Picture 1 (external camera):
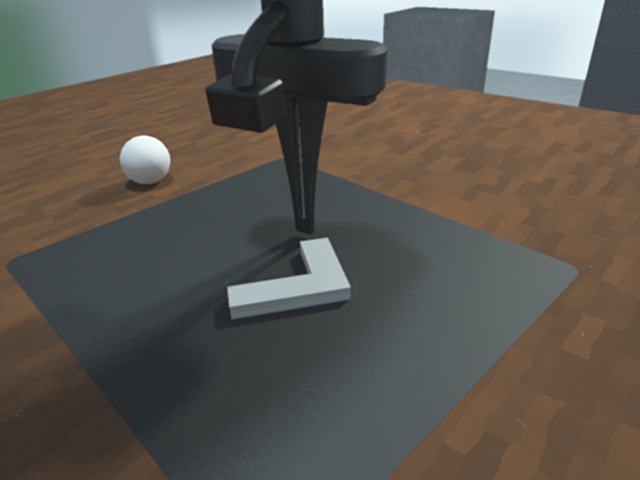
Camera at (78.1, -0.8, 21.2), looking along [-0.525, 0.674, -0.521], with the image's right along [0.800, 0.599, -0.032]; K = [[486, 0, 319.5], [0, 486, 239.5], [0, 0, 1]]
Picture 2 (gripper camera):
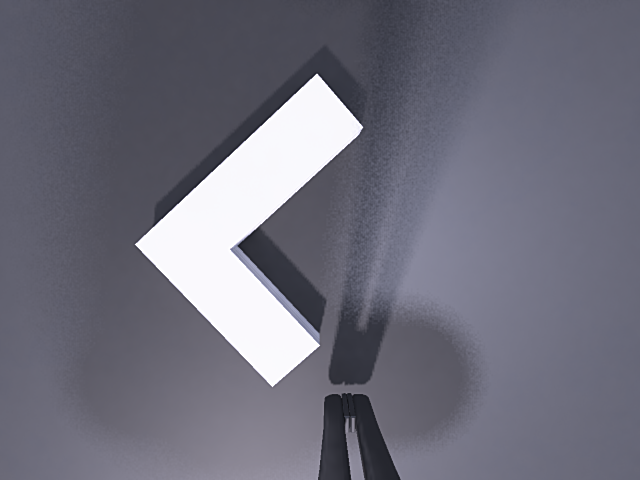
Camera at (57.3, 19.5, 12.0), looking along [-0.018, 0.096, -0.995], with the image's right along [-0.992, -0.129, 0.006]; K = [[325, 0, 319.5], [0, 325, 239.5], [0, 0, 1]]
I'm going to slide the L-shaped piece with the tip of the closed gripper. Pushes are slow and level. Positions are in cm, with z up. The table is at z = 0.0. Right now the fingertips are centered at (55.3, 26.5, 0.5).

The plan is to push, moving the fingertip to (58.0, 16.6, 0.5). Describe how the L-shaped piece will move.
It slides, and turns counterclockwise by about 45° (seen from above).

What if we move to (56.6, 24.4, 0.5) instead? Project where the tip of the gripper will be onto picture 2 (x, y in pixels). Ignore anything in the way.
(319, 341)
